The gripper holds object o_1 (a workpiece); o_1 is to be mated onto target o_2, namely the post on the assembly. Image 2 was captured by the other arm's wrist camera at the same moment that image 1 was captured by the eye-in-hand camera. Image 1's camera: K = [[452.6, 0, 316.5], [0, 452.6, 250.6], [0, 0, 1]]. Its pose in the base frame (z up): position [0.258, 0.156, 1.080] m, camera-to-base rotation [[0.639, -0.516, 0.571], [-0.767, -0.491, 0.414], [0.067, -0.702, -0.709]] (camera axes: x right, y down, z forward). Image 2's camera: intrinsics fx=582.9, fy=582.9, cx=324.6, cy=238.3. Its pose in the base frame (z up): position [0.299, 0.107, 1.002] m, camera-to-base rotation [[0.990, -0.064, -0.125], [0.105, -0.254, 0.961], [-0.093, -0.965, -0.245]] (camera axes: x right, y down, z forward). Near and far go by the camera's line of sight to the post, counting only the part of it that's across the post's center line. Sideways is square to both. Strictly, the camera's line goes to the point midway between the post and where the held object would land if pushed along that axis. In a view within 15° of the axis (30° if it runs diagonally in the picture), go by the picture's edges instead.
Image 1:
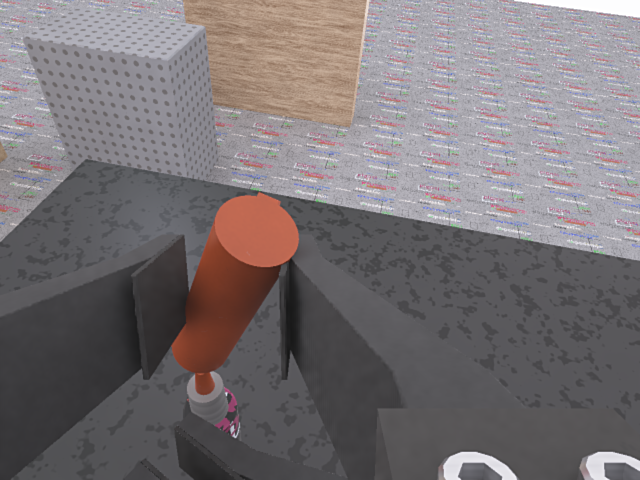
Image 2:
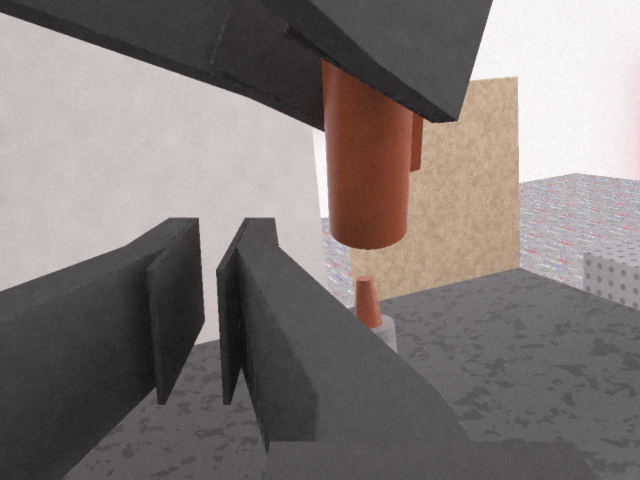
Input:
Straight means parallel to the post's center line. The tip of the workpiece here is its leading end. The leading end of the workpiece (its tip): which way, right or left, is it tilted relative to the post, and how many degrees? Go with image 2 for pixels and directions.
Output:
Left, 4°
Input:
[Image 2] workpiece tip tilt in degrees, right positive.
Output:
-4
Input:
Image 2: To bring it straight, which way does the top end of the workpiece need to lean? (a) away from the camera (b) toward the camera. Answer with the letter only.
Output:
a
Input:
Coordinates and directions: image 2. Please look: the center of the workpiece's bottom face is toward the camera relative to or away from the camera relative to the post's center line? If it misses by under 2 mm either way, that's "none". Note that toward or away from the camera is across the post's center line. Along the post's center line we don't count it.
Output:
none
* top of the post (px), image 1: (201, 369)
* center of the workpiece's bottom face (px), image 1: (201, 345)
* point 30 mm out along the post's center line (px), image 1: (186, 302)
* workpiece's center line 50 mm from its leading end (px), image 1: (252, 241)
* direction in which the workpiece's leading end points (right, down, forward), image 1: [-0.38, 0.53, 0.76]
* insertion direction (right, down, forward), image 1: [-0.07, 0.70, 0.71]
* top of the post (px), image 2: (364, 278)
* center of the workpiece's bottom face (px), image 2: (367, 227)
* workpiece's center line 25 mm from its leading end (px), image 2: (368, 104)
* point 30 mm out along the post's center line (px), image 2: (352, 124)
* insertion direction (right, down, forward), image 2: [0.09, 0.96, 0.25]
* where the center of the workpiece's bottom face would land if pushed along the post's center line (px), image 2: (371, 277)
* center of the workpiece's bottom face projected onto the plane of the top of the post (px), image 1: (205, 366)
